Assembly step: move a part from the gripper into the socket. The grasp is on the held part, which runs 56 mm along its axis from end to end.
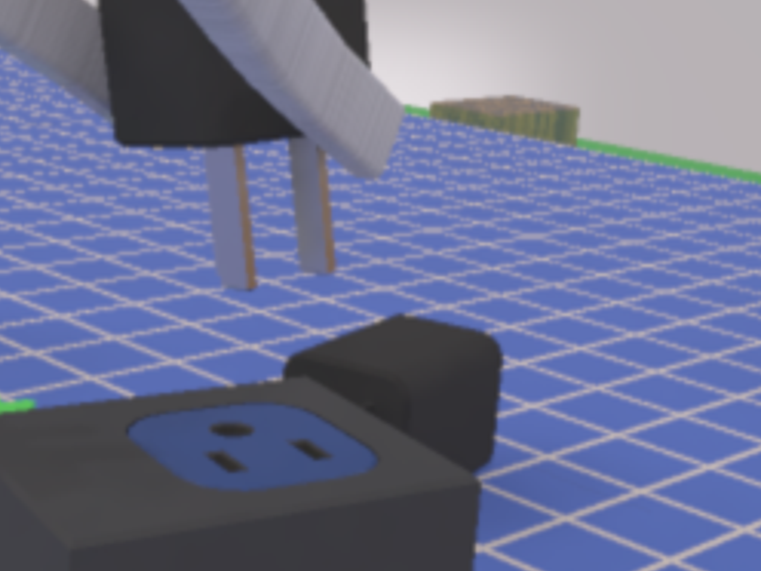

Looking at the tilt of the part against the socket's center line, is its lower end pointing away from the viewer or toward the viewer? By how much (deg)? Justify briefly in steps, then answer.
If it were straight, the part would be seen about 76° from end-on
It's seen about 81° from end-on
Its back end leans 81 - 76 = 5° away from the viewer, so its lower end points toward the viewer
Answer: 5 degrees toward

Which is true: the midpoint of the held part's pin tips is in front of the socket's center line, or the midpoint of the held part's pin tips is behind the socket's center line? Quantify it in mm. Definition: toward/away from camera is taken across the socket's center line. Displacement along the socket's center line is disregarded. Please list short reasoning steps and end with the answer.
Lower end at (257, 278), socket at (251, 442)
Gap along the axis ≈ 21.3 mm
Pushed straight in, it lands at (251, 428)
Its miss has a component of 14.8 px away from the viewer
Scale that way ≈ 2.45 px/mm
Offset = 14.8 / 2.45 = 6.0 mm
Answer: 6.0 mm behind

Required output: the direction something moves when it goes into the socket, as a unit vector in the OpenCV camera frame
[-0.06, 0.94, 0.34]

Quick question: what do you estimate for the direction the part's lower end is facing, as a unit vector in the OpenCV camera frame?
[0.09, 0.96, 0.25]

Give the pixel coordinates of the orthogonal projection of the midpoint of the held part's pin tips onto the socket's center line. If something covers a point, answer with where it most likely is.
(257, 289)

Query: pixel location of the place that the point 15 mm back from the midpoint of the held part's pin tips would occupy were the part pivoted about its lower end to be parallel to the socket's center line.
(262, 166)

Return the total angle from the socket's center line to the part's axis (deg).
10
